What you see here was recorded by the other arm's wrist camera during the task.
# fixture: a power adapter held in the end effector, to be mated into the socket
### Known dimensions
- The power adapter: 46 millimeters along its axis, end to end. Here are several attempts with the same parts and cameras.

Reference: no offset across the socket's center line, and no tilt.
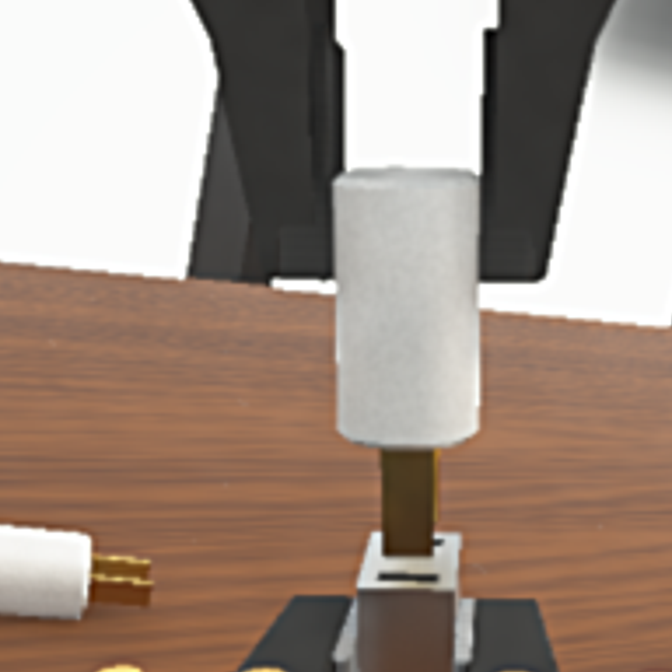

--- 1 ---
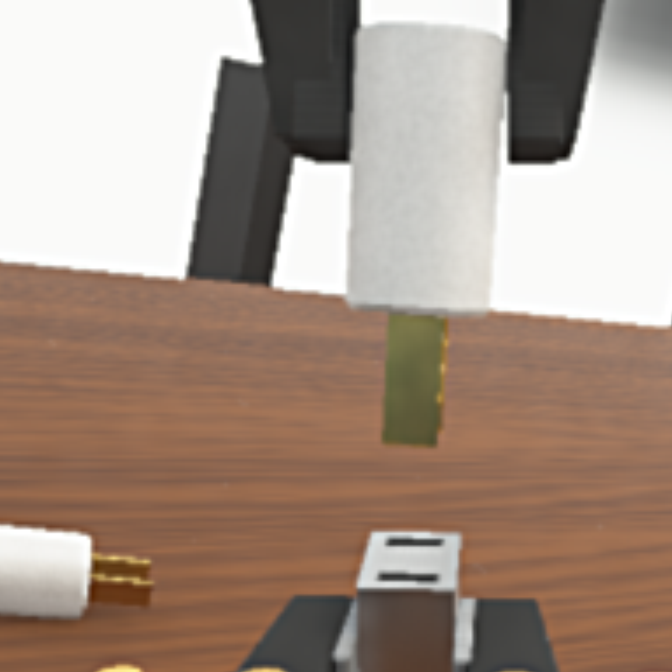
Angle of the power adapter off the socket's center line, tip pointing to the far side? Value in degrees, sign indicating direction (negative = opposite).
-7.8
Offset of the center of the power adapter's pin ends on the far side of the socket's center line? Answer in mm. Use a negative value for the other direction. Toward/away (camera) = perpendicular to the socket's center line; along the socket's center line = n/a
-6.8
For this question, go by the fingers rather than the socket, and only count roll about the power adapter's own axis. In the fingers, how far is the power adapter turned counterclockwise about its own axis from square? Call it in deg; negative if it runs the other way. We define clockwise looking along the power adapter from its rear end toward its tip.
0.2
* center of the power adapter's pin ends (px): [413, 439]
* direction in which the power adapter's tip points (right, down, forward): [-0.06, 0.98, 0.16]

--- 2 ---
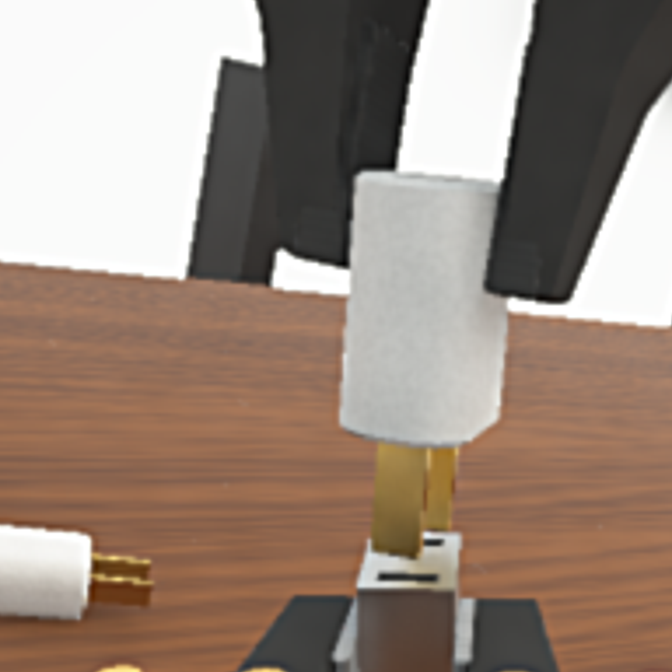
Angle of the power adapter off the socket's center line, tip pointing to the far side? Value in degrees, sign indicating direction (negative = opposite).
-2.3
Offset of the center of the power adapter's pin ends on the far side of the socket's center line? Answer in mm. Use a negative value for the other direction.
0.2
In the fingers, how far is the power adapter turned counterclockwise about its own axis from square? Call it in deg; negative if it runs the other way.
0.0
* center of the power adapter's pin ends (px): [411, 541]
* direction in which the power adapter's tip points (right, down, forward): [-0.09, 0.96, 0.26]

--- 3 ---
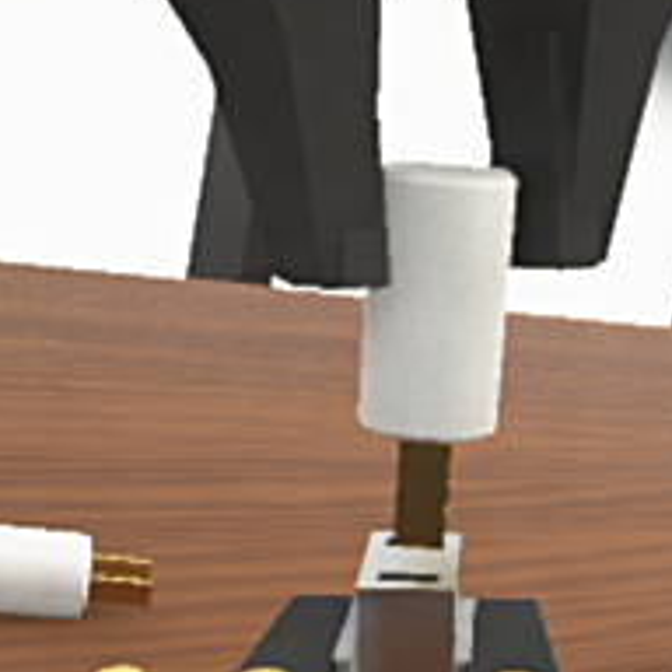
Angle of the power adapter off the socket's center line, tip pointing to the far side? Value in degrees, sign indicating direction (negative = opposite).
0.0
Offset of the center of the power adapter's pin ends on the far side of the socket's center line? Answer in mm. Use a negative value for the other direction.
1.8
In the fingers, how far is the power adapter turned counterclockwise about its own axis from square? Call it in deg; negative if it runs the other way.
-31.3
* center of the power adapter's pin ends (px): [422, 531]
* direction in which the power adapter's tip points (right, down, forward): [-0.08, 0.95, 0.30]

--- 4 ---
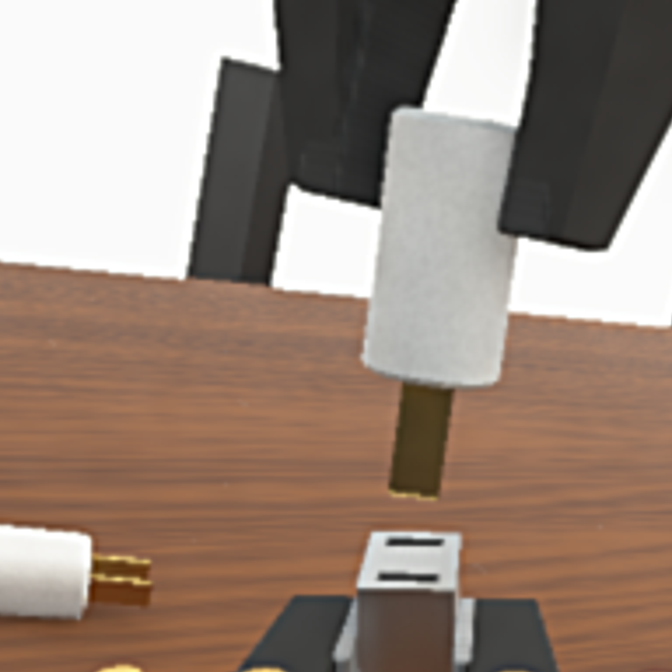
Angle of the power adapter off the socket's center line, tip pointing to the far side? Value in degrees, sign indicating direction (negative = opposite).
-0.9
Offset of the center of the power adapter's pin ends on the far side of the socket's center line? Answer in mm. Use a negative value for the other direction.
3.1
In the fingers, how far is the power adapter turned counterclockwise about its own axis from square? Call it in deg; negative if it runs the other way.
29.8
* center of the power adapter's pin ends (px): [415, 481]
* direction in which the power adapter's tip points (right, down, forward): [-0.15, 0.95, 0.27]

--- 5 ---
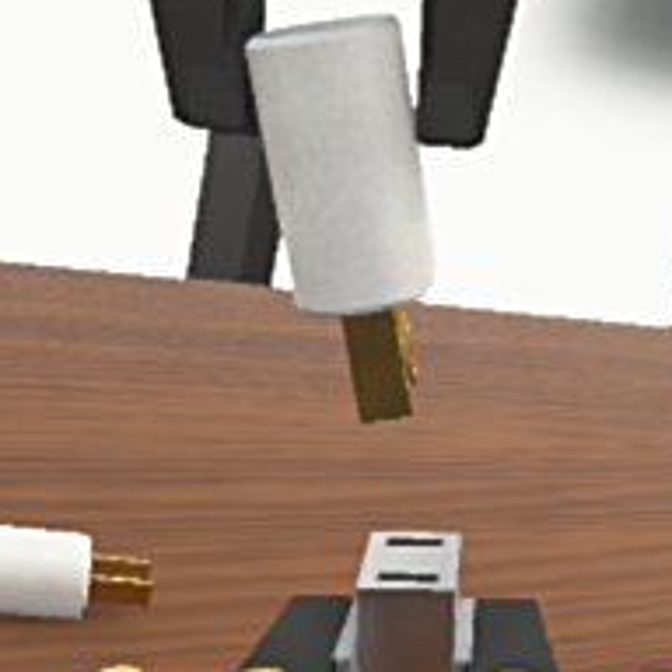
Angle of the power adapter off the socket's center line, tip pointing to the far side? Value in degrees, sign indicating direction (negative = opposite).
5.1
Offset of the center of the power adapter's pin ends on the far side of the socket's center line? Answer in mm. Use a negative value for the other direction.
3.4
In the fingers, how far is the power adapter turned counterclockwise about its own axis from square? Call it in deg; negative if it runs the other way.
0.7
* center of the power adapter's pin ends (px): [389, 404]
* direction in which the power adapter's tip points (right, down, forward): [0.13, 0.91, 0.39]

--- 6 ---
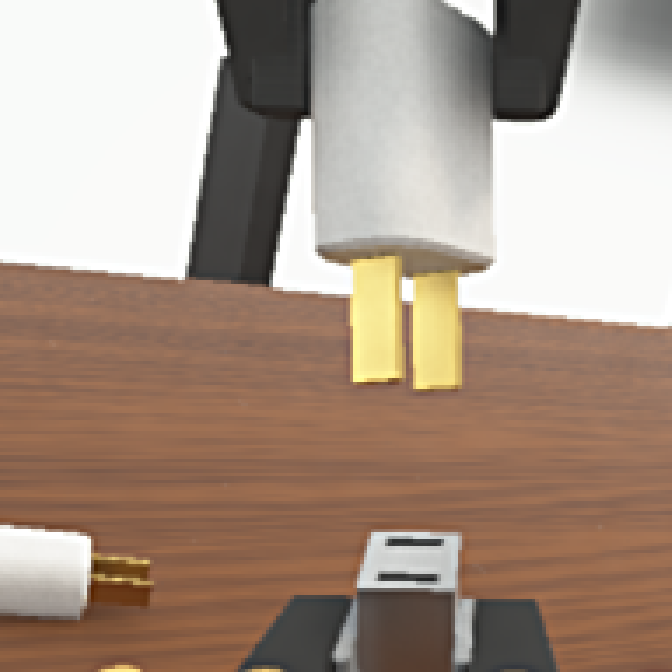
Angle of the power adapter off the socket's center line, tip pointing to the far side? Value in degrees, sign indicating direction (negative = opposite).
-18.5
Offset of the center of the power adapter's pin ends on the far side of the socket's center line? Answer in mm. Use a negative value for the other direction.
-0.1
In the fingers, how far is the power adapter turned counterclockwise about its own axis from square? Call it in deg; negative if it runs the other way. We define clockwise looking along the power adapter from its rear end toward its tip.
-31.1
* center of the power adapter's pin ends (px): [409, 387]
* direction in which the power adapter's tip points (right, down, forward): [0.02, 1.00, -0.02]

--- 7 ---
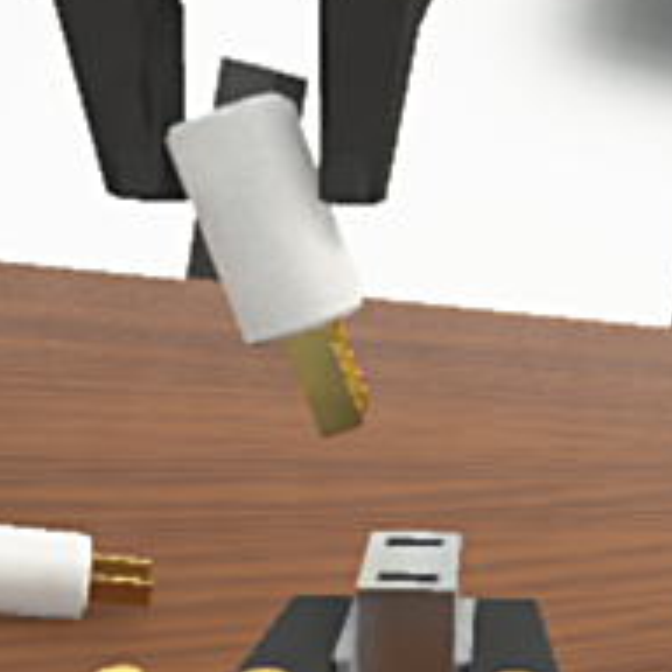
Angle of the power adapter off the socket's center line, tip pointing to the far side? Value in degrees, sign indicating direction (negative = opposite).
-5.6
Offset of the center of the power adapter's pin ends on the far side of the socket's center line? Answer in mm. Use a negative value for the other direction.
27.1
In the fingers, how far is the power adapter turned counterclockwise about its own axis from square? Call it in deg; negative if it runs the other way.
1.6
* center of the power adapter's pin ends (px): [347, 422]
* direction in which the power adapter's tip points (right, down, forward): [0.33, 0.92, 0.22]
